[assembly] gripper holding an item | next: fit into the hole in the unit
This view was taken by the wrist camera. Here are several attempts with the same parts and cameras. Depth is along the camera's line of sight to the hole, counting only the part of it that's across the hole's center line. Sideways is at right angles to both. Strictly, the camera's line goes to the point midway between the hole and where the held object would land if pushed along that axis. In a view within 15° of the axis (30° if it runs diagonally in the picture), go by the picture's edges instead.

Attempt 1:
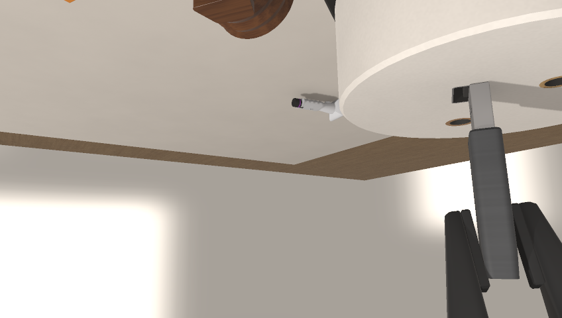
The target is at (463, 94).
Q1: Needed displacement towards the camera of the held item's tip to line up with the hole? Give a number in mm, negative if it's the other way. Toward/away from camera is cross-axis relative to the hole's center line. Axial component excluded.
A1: -1.8

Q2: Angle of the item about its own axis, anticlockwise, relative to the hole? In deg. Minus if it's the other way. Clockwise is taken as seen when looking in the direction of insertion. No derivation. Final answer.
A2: 1.5

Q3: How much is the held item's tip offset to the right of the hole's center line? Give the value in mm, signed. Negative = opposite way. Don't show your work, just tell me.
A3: 3.5

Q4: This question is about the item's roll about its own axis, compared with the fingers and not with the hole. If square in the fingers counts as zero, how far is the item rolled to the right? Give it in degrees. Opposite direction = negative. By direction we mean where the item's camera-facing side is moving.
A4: -6.3

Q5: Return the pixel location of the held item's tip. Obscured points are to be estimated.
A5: (478, 90)

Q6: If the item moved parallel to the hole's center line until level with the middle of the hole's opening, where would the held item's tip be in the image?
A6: (478, 90)

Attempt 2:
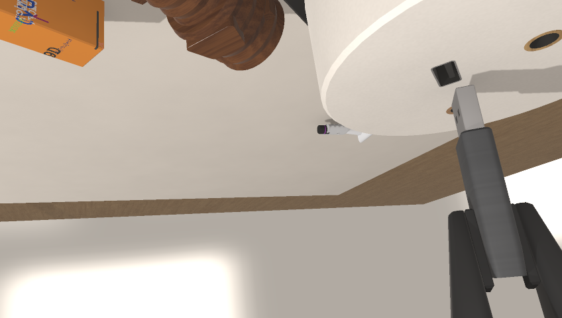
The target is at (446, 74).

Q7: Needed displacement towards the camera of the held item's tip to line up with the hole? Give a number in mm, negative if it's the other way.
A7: 7.9

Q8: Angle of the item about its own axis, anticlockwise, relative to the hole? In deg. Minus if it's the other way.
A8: -13.3

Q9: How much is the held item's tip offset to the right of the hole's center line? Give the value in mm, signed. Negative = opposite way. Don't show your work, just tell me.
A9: 2.1

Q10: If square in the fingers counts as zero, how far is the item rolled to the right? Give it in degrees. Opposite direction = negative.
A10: 0.0

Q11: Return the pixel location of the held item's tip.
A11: (462, 95)

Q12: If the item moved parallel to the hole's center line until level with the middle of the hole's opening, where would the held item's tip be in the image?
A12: (458, 83)

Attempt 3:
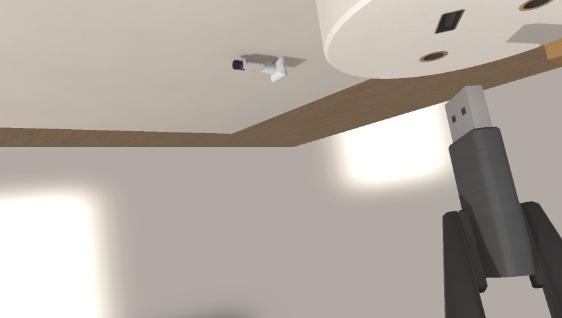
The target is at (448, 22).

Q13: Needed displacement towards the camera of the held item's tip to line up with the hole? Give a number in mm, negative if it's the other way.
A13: 1.5

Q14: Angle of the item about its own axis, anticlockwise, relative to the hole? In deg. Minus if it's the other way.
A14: -17.6

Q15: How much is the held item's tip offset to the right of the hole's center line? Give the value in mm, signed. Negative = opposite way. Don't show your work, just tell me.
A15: -0.4

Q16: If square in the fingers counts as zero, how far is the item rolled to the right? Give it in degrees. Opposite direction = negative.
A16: 21.2

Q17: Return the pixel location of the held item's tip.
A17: (462, 95)

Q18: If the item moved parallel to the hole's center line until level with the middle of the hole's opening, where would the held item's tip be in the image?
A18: (447, 24)

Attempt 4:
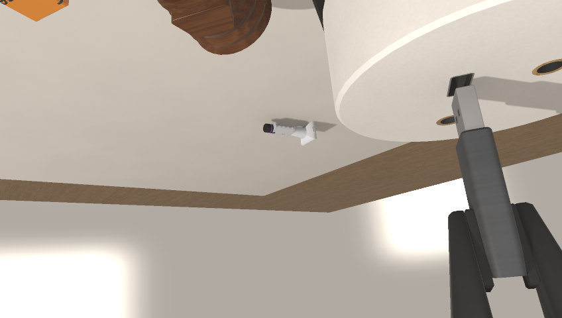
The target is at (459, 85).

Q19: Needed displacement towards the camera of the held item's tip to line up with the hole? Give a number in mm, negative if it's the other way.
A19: 0.0

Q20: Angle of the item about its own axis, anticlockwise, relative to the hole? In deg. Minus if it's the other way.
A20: 0.0

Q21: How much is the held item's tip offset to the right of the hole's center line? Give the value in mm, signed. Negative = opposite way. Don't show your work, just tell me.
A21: 0.0

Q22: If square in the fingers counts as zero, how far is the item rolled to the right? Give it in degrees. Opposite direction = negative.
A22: 0.0

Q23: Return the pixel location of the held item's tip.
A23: (462, 95)

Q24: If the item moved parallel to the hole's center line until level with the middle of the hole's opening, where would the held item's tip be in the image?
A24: (459, 85)

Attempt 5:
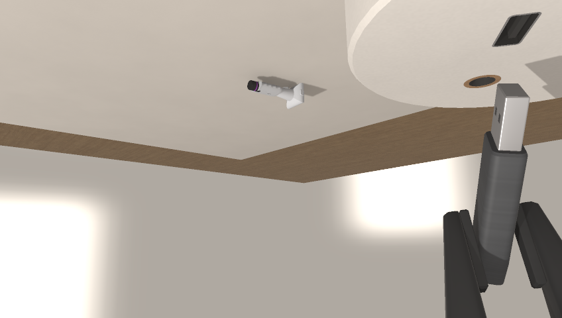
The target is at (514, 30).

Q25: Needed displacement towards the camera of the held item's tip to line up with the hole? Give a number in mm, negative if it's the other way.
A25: 5.9

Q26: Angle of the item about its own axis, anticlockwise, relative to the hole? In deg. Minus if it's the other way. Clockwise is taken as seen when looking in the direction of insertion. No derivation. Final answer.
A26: 7.0

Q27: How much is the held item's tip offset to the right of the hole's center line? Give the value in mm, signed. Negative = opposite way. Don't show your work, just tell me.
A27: -1.9

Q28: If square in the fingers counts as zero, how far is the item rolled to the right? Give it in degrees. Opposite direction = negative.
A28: -8.2

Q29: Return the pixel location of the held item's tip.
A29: (512, 89)

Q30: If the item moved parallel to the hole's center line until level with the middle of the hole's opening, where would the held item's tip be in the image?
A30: (506, 44)

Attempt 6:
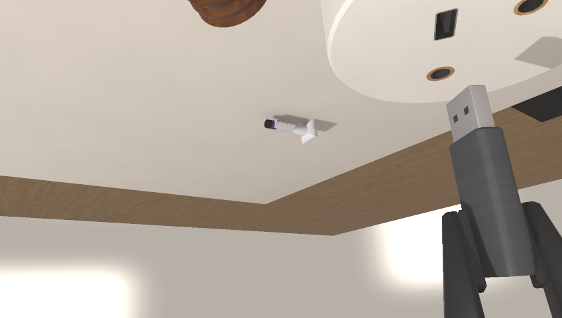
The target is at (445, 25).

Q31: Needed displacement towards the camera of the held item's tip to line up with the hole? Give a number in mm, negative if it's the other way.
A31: 1.7

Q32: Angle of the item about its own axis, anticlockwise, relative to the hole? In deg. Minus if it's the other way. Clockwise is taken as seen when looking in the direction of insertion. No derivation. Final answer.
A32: -23.8

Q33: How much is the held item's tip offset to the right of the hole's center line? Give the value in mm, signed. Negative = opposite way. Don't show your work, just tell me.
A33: 0.3

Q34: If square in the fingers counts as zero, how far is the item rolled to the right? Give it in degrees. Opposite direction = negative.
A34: 23.8

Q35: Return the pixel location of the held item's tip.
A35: (464, 94)

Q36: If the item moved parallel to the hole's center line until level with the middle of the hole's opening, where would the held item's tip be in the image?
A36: (447, 28)

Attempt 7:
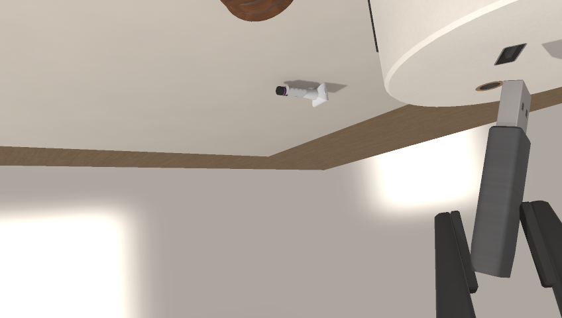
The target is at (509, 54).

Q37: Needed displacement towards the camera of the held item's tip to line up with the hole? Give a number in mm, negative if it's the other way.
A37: -10.6

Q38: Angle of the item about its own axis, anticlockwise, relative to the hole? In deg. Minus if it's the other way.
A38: 22.5

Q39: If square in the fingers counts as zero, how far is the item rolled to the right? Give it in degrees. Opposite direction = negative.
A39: -22.2

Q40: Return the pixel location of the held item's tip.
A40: (517, 88)

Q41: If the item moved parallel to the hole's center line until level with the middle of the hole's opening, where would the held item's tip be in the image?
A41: (506, 42)

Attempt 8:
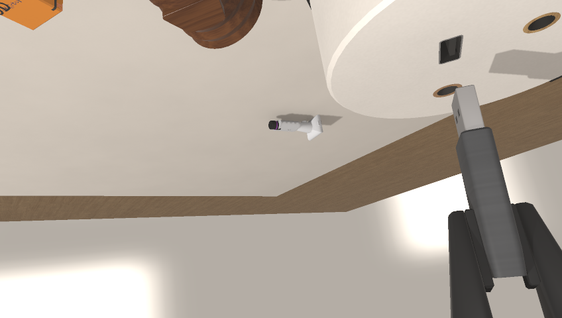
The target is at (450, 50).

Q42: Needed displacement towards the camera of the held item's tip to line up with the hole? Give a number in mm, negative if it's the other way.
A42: 4.6

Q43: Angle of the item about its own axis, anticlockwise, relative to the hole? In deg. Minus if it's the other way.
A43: -2.9

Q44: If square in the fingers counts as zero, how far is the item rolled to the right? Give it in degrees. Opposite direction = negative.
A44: 0.0

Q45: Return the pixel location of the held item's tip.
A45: (462, 95)

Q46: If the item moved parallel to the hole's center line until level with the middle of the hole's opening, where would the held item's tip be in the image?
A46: (450, 58)
